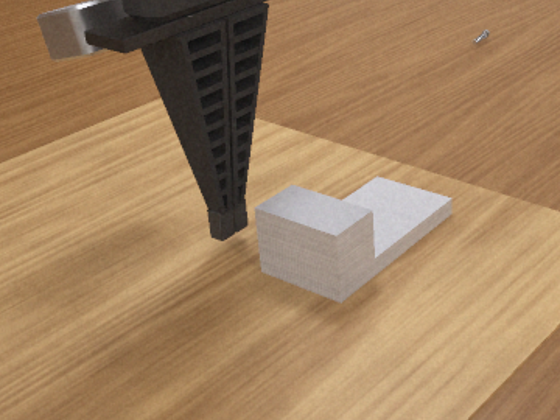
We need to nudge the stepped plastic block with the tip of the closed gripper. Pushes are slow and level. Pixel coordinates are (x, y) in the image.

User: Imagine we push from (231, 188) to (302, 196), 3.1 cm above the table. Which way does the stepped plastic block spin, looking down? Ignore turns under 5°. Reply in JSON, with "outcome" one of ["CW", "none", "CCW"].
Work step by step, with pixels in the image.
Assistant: In the image, it goes mostly right.
The center of mass is at (341, 233). Projected to the push's height, it's at (339, 200).
The push's line passes through the center of mass.
Pushing right, through the center of mass, slides it with almost no turn.
Answer: {"outcome": "none"}
